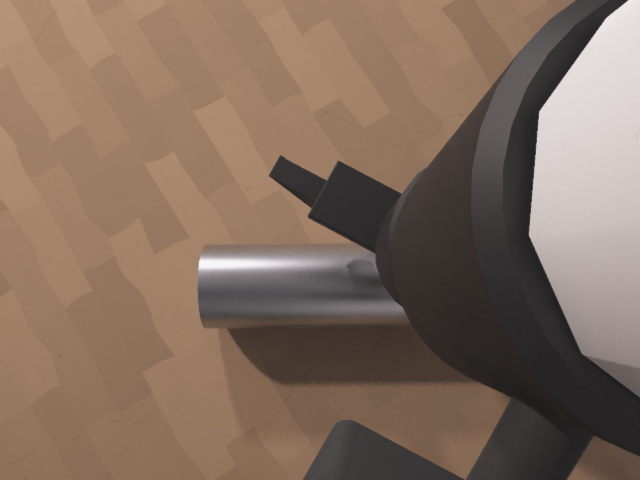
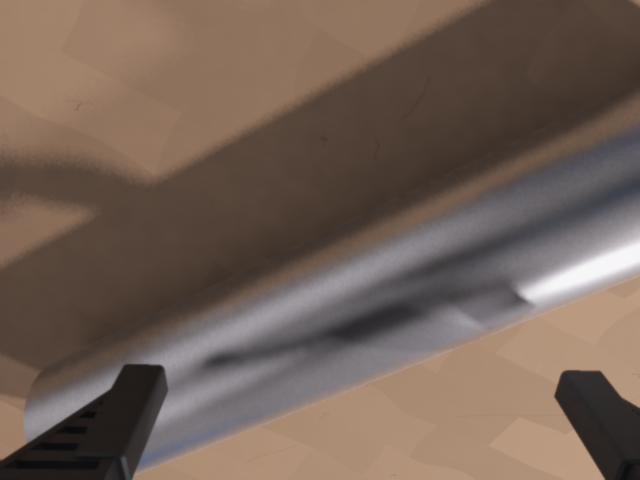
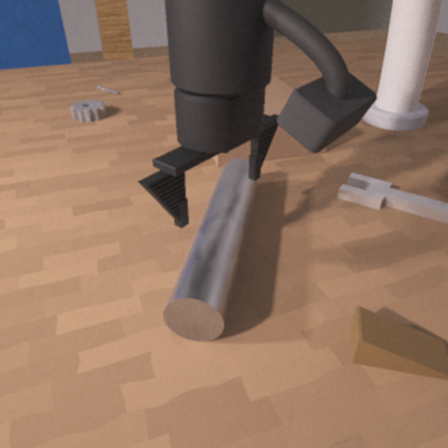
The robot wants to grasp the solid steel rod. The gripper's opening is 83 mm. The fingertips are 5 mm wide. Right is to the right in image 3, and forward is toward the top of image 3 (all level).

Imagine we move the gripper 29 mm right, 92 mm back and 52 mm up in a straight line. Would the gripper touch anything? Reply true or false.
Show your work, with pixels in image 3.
Path of the gripper's tip: (221, 199) to (272, 206)
Height above the table: 47 mm to 99 mm
Nothing is in the way.
Answer: false
